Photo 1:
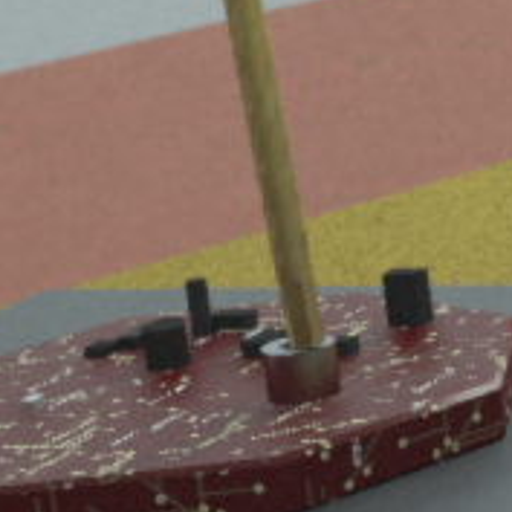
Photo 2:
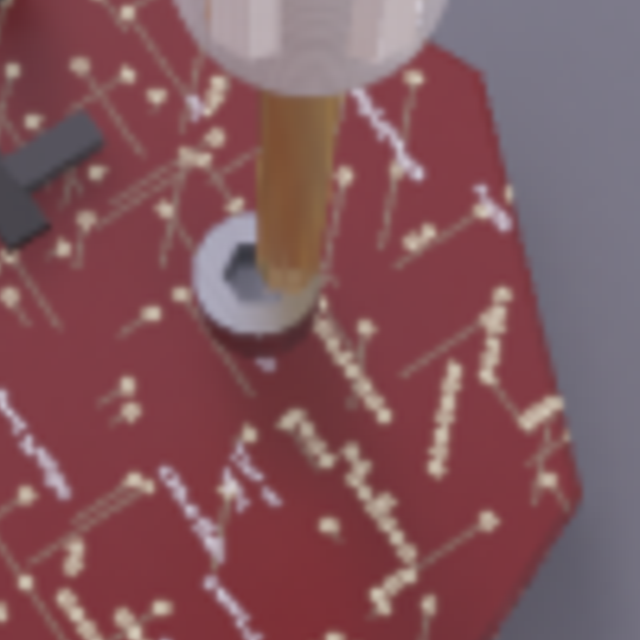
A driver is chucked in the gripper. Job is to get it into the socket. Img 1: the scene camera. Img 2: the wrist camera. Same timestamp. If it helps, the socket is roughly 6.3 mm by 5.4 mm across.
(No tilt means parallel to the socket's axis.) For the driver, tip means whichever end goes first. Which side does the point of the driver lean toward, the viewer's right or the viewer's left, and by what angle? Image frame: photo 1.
The viewer's right, 3°

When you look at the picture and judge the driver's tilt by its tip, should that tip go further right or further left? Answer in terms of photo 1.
The tip should go further left.

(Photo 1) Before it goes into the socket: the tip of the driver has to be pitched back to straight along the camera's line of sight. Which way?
Toward the lens

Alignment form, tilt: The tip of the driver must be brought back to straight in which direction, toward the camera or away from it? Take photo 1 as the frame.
The tip must be brought back 2° toward the camera.

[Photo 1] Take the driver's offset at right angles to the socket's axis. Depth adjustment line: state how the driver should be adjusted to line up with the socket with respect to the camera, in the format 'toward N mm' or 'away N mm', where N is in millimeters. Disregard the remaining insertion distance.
away 2.0 mm

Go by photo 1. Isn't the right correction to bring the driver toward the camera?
No

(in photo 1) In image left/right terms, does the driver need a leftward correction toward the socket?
Yes

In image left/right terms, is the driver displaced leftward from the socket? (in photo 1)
No

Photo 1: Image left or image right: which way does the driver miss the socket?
Image right
